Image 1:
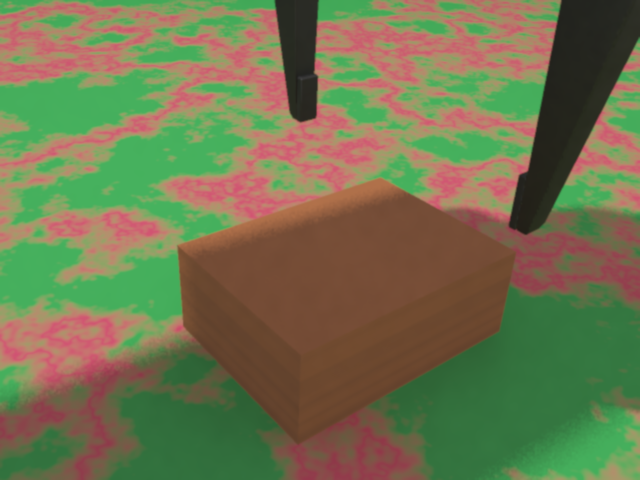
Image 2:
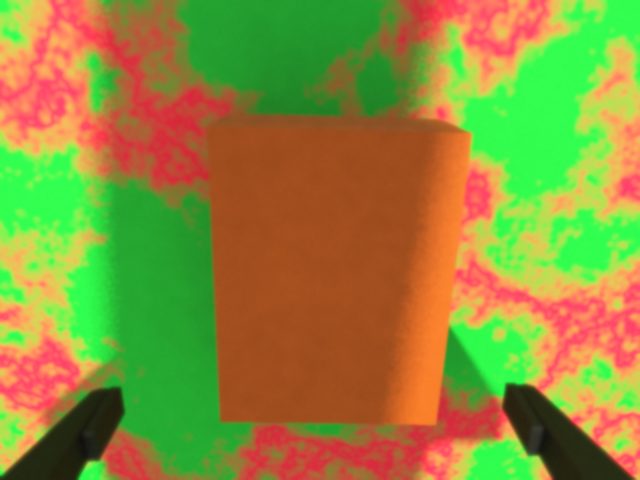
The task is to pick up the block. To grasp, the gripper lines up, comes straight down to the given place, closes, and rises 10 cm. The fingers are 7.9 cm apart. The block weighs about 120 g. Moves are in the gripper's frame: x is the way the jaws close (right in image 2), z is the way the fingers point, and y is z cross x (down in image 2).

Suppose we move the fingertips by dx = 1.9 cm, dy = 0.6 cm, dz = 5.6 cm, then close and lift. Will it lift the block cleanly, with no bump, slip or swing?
No.

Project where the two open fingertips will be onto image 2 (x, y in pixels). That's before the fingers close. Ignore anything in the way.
(248, 302) and (498, 300)

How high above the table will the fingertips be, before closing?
-0.1 cm

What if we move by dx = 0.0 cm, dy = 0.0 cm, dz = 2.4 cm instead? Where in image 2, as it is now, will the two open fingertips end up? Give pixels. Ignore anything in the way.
(157, 339) and (469, 336)

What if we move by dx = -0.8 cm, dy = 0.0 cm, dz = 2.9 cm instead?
(133, 329) and (434, 326)
